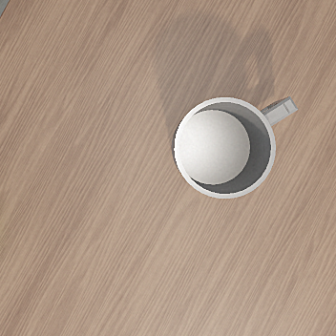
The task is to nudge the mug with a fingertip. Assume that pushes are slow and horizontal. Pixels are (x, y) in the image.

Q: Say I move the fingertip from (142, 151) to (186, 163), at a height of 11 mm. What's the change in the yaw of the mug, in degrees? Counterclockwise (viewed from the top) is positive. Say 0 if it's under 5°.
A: 9
